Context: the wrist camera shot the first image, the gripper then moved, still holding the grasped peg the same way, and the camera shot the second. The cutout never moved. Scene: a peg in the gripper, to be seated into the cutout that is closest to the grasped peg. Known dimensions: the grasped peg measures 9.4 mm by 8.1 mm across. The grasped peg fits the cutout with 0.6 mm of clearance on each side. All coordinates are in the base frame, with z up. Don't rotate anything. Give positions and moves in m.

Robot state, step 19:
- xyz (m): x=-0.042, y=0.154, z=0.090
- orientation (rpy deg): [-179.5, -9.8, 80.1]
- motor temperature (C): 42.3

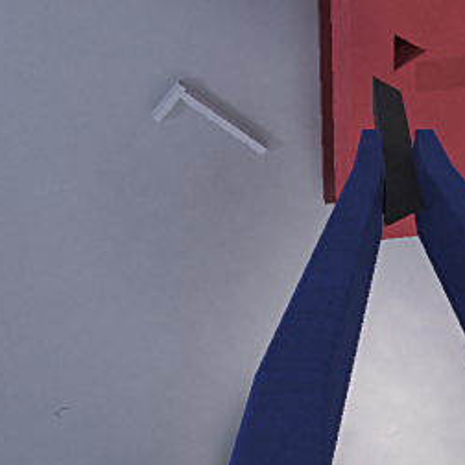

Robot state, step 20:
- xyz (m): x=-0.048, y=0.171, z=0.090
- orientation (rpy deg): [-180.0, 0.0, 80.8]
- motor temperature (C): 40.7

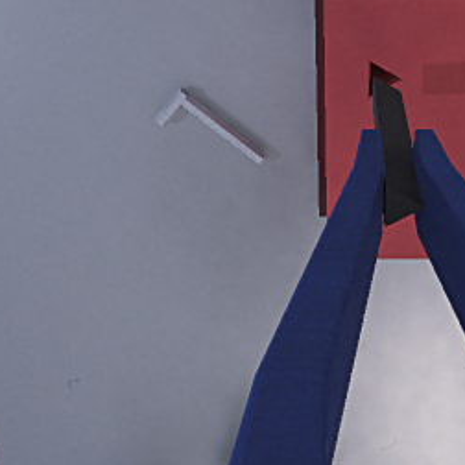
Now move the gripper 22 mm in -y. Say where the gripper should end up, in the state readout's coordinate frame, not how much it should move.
x=-0.048, y=0.149, z=0.090
